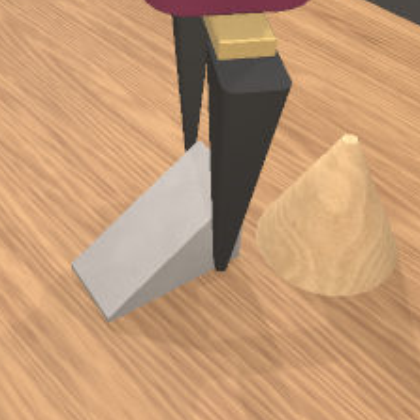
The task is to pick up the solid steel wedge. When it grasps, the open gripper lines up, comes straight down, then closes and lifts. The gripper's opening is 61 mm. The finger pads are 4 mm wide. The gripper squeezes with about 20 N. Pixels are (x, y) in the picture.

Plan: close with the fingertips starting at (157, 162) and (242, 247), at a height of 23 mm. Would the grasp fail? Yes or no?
No
